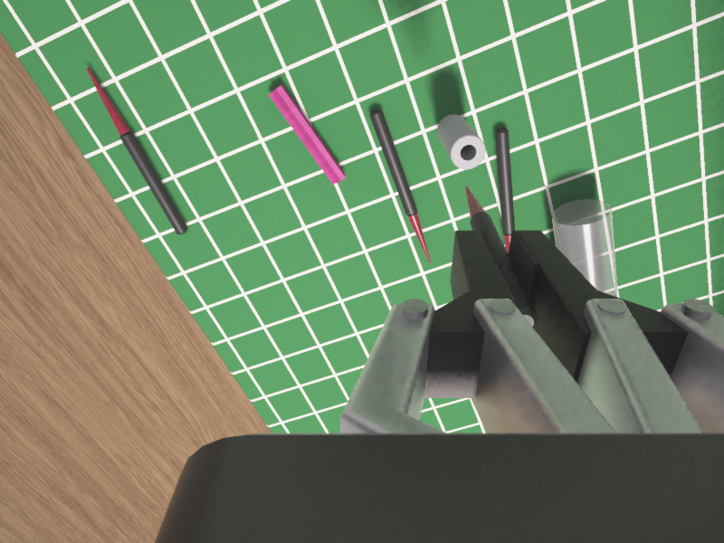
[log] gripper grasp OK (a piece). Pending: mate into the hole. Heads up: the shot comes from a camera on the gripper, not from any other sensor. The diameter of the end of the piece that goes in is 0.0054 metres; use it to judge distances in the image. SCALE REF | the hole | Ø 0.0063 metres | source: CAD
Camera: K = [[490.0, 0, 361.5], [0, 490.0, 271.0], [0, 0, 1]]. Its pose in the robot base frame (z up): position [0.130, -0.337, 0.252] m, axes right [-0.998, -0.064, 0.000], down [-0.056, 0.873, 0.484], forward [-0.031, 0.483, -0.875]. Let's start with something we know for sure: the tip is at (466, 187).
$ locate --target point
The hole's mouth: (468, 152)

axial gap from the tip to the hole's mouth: 27.3 mm

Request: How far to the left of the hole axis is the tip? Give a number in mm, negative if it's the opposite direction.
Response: 5.3
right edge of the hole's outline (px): (476, 152)
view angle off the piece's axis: 21 deg

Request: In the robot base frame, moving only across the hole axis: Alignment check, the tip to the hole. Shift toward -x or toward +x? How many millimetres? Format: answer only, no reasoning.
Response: -x, 5.0 mm

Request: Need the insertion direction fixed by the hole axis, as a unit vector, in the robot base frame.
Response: [0.00, 0.00, -1.00]

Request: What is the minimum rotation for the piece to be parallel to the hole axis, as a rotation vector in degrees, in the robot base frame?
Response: [0, -3, 0]

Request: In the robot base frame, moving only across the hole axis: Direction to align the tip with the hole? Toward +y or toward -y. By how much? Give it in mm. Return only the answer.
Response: -y, 5.1 mm
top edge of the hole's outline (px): (469, 144)

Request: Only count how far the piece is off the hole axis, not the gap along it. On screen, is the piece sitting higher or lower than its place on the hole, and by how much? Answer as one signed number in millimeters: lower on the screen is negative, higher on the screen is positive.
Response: -4.8 mm

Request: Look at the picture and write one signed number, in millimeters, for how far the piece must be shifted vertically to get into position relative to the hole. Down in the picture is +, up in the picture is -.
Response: -4.8 mm
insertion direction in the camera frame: [0.00, -0.48, 0.87]
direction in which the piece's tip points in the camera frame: [0.05, -0.48, 0.87]
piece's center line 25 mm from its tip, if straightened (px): (481, 214)

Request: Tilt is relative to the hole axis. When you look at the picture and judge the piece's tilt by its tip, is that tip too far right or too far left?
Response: The tip is too far right.

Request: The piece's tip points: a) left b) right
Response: b
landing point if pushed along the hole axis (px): (453, 164)
